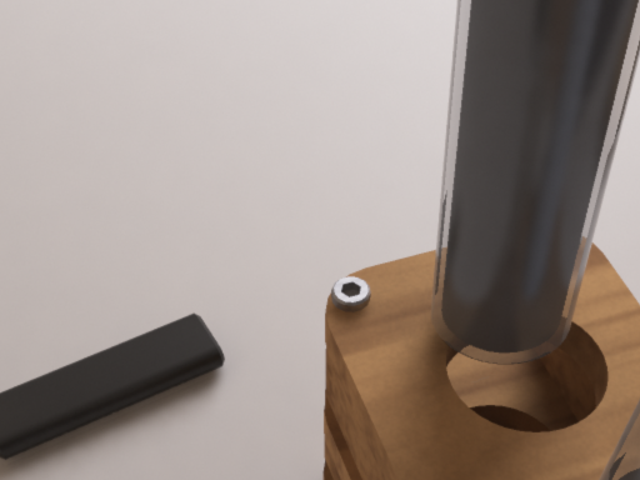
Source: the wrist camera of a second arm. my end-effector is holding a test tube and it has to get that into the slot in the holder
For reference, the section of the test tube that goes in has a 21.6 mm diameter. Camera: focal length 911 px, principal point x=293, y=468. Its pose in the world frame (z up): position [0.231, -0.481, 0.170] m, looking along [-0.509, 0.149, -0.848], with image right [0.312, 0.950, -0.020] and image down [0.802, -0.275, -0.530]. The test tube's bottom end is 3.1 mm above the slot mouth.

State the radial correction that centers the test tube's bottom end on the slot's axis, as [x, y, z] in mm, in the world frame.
[8.0, 1.5, 0.0]

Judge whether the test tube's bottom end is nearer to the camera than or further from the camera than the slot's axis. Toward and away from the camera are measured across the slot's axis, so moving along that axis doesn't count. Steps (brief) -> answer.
Bottom at x=499, y=318, slot at x=526, y=366
Gap along the axis ≈ 3.1 mm
Pushed straight in, it lands at x=496, y=331
Its miss has a component of 26.6 px further from the camera
Scale that way ≈ 4.85 px/mm
Offset = 26.6 / 4.85 = 5.5 mm
=> Further

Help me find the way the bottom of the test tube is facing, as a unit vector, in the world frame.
[0.09, 0.01, -1.00]

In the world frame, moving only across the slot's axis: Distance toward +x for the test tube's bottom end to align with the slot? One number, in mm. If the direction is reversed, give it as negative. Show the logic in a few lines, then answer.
Move to the right ≈ 6.0 mm, along [0.61, 0.80, 0.00]
Move further from the camera ≈ -5.5 mm, along [-0.80, 0.61, 0.00]
x: 6.0 × 0.61 + -5.5 × -0.8 = 8.1 mm
=> +8.1

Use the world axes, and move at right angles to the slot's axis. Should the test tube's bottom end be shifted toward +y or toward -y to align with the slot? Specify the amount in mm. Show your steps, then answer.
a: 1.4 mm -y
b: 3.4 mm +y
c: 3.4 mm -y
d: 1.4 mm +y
Move to the right ≈ 6.0 mm, along [0.61, 0.80, 0.00]
Move further from the camera ≈ -5.5 mm, along [-0.80, 0.61, 0.00]
y: 6.0 × 0.8 + -5.5 × 0.61 = 1.4 mm
=> d

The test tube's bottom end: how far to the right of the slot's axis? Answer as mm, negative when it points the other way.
-6.0

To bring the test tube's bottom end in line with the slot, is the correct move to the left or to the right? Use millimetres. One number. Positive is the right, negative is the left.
+6.0

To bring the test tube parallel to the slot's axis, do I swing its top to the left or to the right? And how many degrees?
Right, 4 degrees

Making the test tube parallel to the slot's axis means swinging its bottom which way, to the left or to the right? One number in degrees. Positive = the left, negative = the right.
+4

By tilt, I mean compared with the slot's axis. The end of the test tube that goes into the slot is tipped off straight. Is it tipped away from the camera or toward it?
toward

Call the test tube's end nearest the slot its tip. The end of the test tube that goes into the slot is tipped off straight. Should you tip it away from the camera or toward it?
away
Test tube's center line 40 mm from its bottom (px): x=539, y=80
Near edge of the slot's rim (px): x=509, y=428
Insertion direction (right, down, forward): [0.02, 0.53, 0.85]
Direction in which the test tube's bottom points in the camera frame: [0.06, 0.59, 0.80]
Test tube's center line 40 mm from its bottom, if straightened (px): x=556, y=96
